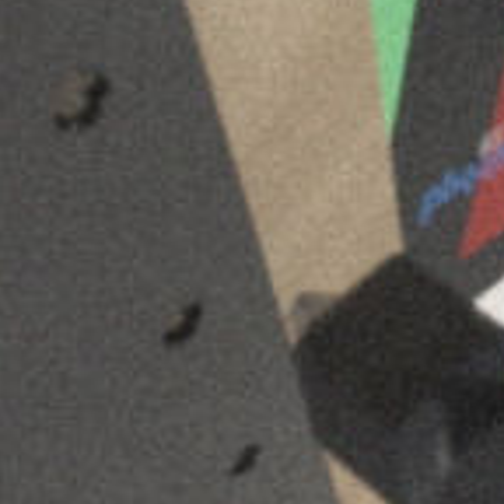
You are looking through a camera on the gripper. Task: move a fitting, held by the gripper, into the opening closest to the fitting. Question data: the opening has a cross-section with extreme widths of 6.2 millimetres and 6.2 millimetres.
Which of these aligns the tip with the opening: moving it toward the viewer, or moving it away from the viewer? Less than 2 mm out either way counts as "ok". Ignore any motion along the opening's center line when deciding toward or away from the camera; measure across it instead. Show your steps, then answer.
Tip at [299, 304], opening at [83, 101]
Gap along the axis ≈ 27.1 mm
Pushed straight in, it lands at [81, 159]
Its miss has a component of 30.9 px away from the viewer
Scale that way ≈ 7.69 px/mm
Offset = 30.9 / 7.69 = 4.0 mm
Answer: toward
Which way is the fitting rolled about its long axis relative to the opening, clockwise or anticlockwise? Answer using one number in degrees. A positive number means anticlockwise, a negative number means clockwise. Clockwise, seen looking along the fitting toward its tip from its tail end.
-3
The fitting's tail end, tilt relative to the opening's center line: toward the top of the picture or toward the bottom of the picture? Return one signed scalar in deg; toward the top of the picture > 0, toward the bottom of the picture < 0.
-4
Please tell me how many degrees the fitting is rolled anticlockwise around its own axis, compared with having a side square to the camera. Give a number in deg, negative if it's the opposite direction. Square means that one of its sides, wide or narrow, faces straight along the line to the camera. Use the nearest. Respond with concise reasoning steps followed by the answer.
Across its tip, its midline runs from [287, 314] to [310, 294]
Square to the camera, that would run from [289, 317] to [309, 292]
So it's rolled about 22° clockwise
Answer: -22
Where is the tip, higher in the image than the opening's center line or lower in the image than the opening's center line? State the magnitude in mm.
4.5 mm lower
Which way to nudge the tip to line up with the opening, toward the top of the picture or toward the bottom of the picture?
up
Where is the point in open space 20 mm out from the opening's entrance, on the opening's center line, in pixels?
[244, 202]
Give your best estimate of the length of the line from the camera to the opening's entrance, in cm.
9.7 cm
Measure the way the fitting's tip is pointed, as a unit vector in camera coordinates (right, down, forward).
[-0.71, -0.51, 0.49]
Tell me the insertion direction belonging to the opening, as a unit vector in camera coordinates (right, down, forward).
[-0.76, -0.46, 0.45]
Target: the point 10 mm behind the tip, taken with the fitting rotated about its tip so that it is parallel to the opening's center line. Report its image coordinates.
[396, 369]
